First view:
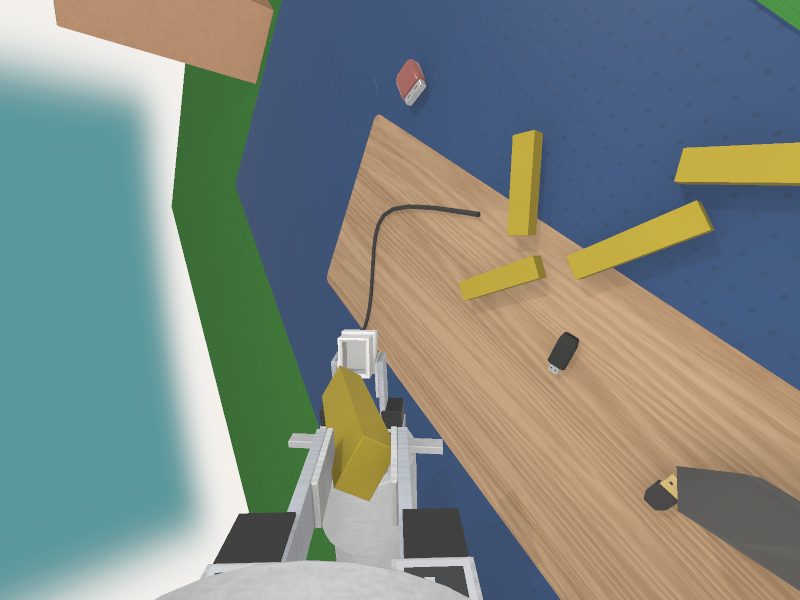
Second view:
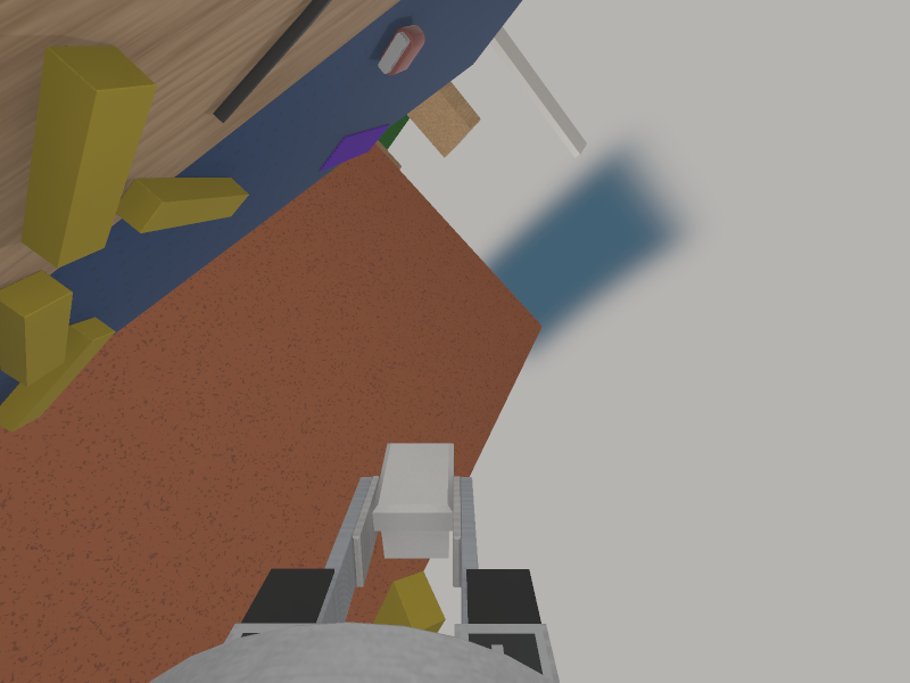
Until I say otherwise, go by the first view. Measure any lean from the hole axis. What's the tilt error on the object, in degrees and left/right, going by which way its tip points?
21° left

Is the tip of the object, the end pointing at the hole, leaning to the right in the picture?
No

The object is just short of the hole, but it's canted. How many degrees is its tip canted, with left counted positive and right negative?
+21°

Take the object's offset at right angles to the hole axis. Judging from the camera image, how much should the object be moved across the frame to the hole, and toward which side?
1.0 mm toward the left

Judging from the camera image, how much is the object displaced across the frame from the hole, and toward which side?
1.0 mm toward the right

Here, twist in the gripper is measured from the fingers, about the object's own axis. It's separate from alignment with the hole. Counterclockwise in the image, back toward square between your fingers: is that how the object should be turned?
Yes

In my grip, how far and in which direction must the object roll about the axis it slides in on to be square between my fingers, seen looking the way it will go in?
32° counterclockwise

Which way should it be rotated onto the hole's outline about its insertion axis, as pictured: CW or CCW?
CCW

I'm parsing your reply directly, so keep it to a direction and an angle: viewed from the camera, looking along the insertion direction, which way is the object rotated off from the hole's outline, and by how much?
clockwise 31°

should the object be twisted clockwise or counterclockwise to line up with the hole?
counterclockwise

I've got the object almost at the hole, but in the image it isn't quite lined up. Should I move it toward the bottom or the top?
top

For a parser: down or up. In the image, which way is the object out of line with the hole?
down

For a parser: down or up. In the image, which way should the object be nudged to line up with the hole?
up
